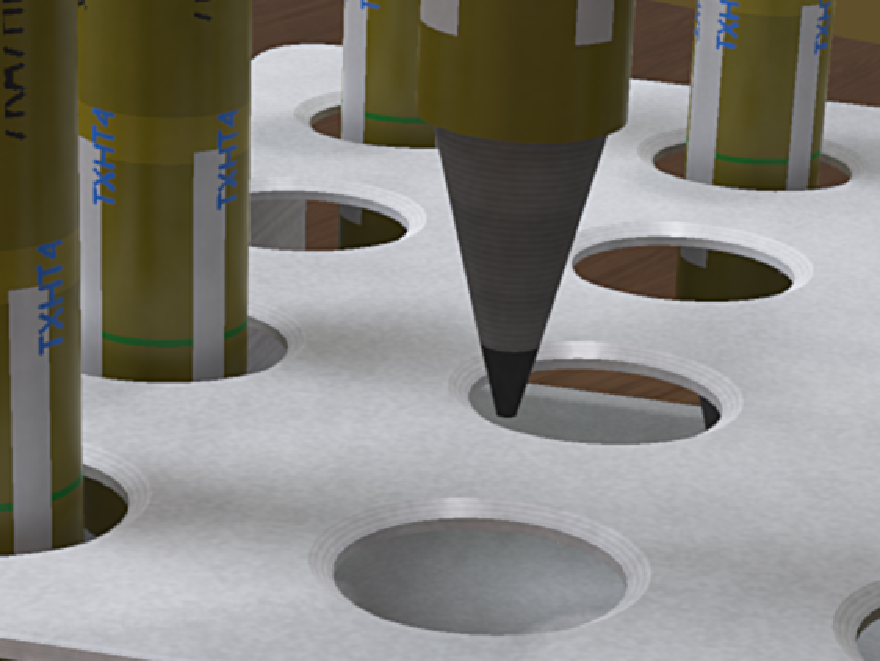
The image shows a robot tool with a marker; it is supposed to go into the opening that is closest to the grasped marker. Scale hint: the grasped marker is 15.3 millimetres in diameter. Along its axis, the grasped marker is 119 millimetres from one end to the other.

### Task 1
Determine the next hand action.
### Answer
It's lined up and straight, so push it straight in.
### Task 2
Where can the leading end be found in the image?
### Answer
(506, 414)
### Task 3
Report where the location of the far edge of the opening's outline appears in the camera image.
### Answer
(484, 506)
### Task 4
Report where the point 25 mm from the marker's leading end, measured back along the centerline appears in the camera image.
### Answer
(523, 87)
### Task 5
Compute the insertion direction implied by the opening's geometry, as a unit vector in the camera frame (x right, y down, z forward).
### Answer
[-0.06, 0.91, 0.40]
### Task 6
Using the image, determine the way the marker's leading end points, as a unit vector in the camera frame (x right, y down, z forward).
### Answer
[-0.06, 0.91, 0.40]
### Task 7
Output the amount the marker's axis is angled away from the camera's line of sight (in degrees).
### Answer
69.3 degrees
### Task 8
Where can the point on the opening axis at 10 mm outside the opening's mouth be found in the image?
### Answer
(486, 440)
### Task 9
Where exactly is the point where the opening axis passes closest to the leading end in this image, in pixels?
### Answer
(487, 418)
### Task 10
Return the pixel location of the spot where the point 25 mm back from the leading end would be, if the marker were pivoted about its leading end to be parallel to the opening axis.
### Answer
(522, 87)
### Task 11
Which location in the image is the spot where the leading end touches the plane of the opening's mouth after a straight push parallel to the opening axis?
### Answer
(499, 557)
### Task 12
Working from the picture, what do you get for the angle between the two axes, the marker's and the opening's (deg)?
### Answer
0.0 degrees
